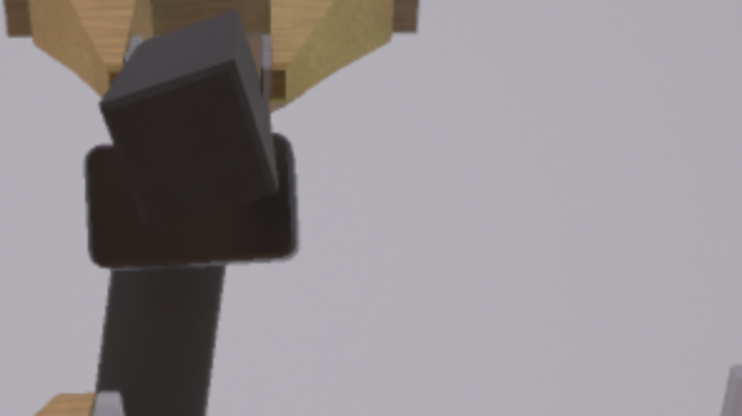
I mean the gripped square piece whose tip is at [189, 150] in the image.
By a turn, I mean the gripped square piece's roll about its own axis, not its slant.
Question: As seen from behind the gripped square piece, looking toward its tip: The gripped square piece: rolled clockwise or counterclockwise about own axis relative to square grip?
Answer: Clockwise
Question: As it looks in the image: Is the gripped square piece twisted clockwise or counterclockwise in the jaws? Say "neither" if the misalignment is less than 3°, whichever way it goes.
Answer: Counterclockwise
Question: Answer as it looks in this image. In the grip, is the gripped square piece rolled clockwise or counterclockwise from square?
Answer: Counterclockwise
